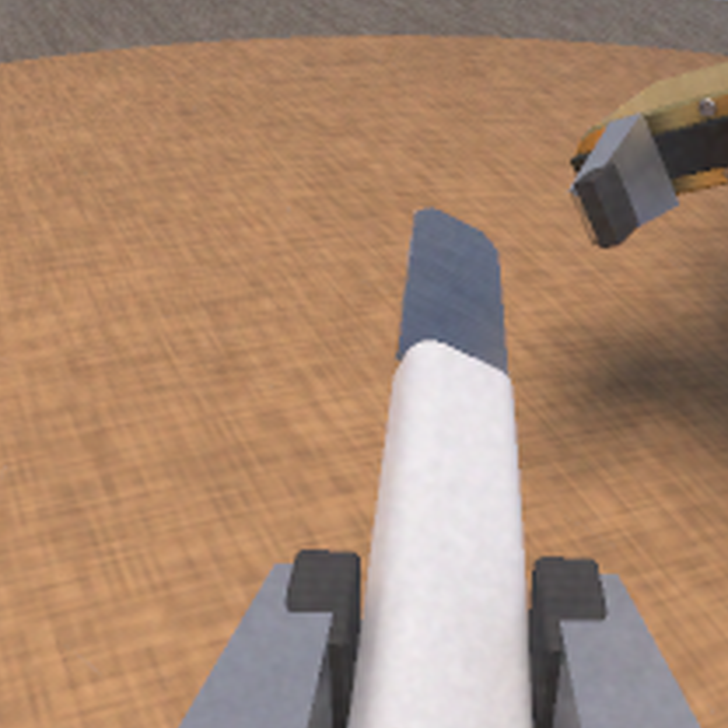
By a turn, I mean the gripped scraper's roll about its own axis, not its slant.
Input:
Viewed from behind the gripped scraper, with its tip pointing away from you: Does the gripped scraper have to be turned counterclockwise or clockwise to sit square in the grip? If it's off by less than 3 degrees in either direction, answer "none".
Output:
counterclockwise
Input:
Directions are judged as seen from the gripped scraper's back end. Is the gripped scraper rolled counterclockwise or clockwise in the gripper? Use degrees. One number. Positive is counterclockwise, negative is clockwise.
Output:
-25.9
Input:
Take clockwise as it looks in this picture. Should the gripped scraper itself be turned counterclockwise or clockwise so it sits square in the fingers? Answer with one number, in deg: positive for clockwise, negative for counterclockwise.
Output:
-25.9
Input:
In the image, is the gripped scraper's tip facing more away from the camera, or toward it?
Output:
away
